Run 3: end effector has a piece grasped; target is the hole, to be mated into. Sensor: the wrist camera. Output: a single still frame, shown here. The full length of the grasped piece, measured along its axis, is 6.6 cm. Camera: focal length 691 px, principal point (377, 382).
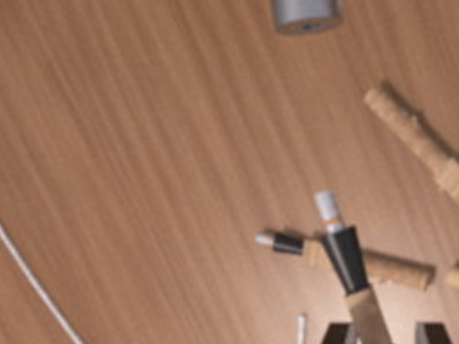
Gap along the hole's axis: 28.0 mm
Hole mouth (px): (309, 26)
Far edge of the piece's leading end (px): (322, 192)
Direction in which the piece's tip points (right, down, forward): [-0.33, -0.91, -0.25]
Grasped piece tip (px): (322, 192)
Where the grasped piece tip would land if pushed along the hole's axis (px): (298, 28)
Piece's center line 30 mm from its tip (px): (376, 340)
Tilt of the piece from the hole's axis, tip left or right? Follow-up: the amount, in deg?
Left, 12°
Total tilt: 12°
